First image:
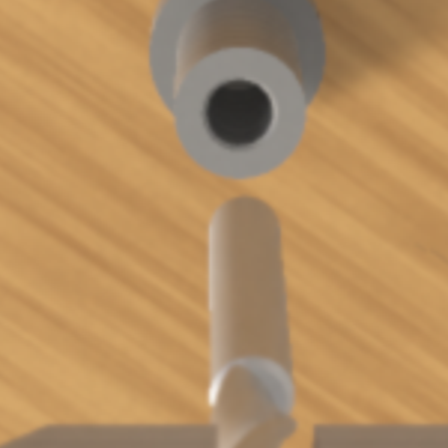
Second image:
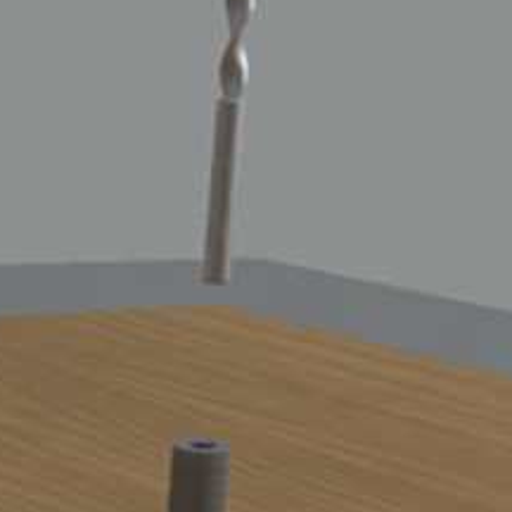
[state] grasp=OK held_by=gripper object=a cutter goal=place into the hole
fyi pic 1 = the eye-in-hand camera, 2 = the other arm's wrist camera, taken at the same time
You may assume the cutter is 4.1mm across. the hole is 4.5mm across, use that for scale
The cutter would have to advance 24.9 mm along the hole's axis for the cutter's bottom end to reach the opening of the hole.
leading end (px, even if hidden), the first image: (244, 228)
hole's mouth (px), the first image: (240, 113)
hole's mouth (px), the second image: (201, 444)
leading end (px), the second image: (215, 283)
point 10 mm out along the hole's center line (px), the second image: (207, 380)
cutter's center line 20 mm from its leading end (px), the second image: (227, 149)
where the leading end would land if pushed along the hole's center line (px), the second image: (202, 444)
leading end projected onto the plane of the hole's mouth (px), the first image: (239, 116)

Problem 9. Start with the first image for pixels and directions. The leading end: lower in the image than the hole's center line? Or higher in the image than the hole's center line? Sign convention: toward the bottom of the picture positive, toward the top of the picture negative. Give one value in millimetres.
0.2

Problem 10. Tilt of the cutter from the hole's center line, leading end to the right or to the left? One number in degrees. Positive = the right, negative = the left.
0
